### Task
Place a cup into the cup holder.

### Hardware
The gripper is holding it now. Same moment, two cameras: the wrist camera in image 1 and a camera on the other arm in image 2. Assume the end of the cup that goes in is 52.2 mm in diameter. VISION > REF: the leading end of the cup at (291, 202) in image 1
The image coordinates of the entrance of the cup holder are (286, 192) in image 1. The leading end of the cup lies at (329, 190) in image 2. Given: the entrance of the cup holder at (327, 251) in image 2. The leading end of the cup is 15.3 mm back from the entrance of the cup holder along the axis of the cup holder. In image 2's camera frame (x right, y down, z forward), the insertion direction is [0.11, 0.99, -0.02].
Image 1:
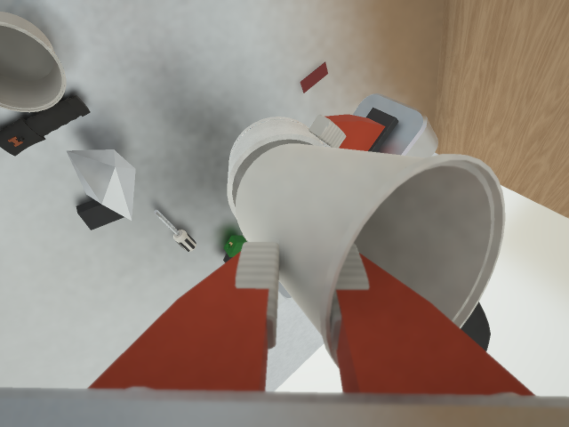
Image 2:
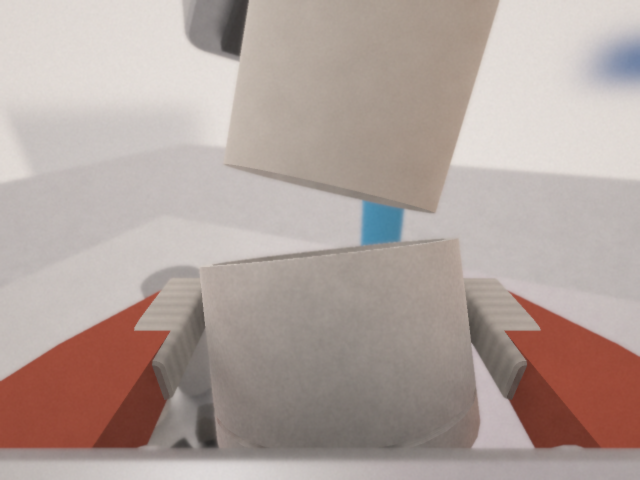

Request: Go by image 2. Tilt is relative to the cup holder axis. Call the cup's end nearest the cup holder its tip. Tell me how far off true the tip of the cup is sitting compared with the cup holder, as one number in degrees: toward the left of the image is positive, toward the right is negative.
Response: 20°
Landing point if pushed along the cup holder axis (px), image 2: (335, 250)
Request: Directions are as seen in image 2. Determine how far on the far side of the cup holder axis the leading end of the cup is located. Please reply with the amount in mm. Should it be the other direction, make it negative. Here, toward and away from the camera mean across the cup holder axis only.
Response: 1.8
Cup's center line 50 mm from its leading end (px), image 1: (367, 245)
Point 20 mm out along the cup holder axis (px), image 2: (318, 170)
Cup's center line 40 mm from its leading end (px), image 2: (367, 23)
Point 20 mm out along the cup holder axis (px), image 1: (293, 212)
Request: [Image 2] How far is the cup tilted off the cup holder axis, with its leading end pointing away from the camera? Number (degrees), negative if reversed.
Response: 8
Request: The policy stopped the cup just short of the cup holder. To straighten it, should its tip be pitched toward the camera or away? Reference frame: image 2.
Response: Its tip should be pitched toward the camera.
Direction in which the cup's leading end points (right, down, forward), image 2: [-0.22, 0.97, 0.13]
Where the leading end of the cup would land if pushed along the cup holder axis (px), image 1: (285, 187)
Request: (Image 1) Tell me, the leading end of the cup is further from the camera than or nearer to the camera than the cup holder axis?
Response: Nearer
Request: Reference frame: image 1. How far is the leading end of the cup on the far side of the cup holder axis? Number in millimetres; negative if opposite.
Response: -2.7
